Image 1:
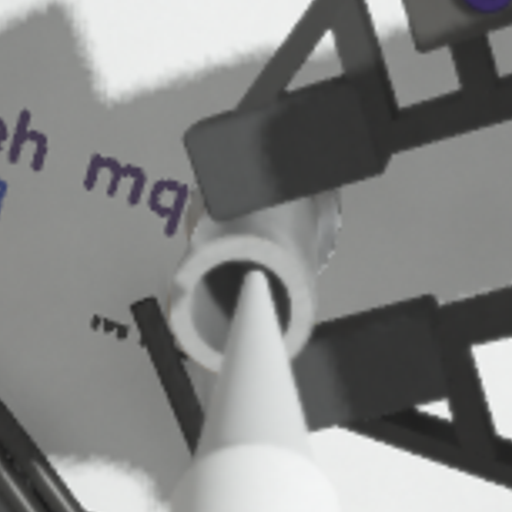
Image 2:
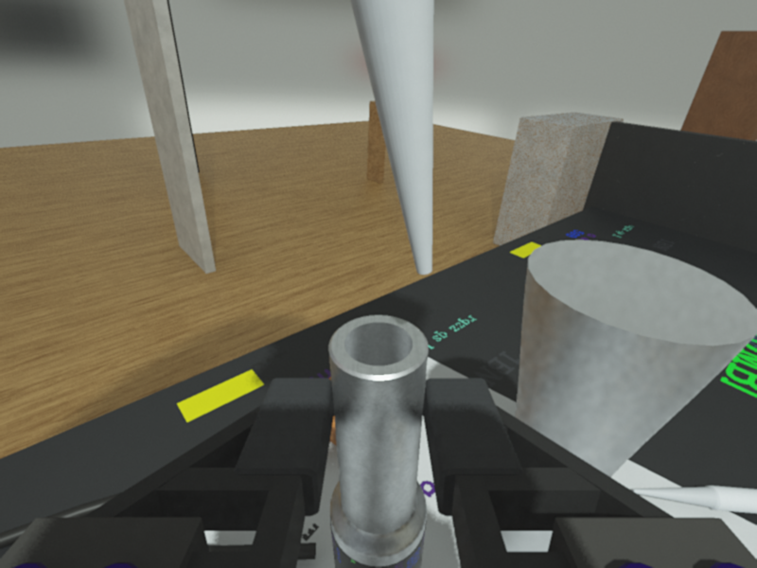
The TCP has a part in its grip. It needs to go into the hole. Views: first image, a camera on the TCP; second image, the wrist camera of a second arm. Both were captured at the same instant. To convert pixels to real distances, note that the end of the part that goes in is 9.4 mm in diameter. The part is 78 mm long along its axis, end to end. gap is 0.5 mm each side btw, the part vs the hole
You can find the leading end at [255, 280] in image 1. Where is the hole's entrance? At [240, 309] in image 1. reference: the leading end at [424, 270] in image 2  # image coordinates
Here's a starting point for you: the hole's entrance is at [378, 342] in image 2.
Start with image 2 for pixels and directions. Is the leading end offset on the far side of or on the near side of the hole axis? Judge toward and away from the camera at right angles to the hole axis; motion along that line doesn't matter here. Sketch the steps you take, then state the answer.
Image 2: leading end at [424, 270], hole at [378, 342]
Image 1: leading end at [255, 280], hole at [240, 309]
Let g be the gap along the axis, d the offset away from image 2's camera, and s the offset to the right in image 2
s ≈ 5.9 mm
In image 2 it looks 8.8 mm out along the axis: 0.78 g + 0.63 d - 0.04 s = 8.8
In image 1 it looks 0.7 mm across the axis (right is positive): -0.88 d - 0.48 s = 0.7
Solving: g = 14.8 mm, d = -4.0 mm
Answer: near side
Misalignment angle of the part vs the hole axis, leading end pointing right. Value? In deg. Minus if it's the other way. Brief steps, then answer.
Leading end at [424, 270]
20 mm back along its center line: [403, 94]
If it were straight, that would be at [436, 91]
The difference has a component of 33.2 px left
At about 10.23 px/mm, that's 33.2 / 10.23 = 3.2 mm
Its back end leans asin(3.2 / 20) = 9° that way, so its leading end points right
Answer: 9
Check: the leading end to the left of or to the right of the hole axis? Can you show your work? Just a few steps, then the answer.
Leading end at [424, 270], hole at [378, 342]
Gap along the axis ≈ 14.9 mm
Pushed straight in, it lands at [418, 361]
Its miss has a component of 40.1 px right
Scale that way ≈ 6.77 px/mm
Offset = 40.1 / 6.77 = 5.9 mm
Answer: right
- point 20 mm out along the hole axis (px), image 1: [225, 368]
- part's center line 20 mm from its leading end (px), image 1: [254, 381]
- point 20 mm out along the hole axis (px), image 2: [378, 218]
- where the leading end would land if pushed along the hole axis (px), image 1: [263, 244]
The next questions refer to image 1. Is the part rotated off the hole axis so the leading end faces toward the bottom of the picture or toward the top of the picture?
up
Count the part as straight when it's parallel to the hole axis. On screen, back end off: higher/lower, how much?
Lower, 9°
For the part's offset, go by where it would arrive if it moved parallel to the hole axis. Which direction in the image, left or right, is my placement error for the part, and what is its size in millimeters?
Right, 2.3 mm
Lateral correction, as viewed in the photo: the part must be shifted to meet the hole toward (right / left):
Left
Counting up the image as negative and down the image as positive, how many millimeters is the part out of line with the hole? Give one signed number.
-6.8 mm
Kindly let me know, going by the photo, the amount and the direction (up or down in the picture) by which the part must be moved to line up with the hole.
Down, 6.8 mm
